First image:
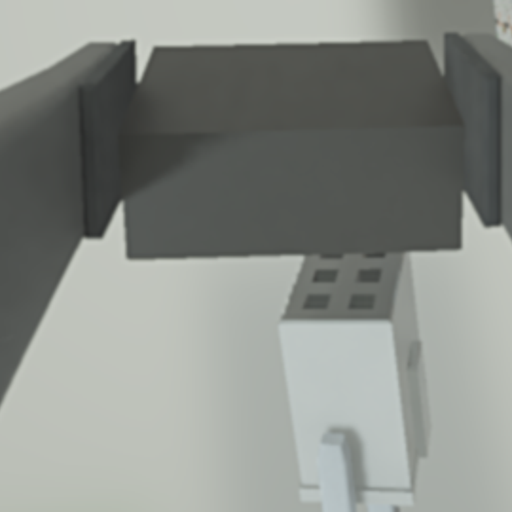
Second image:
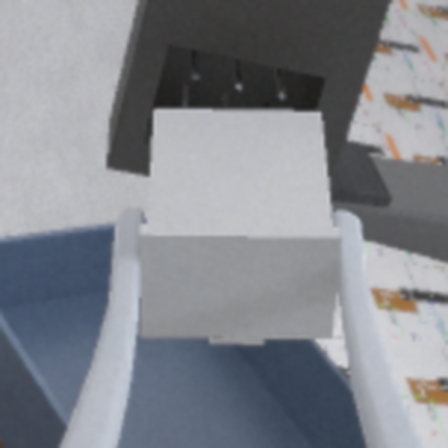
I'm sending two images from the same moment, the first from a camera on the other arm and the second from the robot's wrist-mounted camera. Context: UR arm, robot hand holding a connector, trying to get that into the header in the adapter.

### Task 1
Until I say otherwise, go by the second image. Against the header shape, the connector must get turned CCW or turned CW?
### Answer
CW
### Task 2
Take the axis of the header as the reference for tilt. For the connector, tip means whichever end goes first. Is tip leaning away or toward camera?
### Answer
toward
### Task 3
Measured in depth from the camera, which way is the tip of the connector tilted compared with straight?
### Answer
Toward the camera
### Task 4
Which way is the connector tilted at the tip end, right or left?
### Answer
Right
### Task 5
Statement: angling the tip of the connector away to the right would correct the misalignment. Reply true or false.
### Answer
false
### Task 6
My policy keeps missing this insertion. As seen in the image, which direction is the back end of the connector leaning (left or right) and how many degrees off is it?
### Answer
Left, 2 degrees
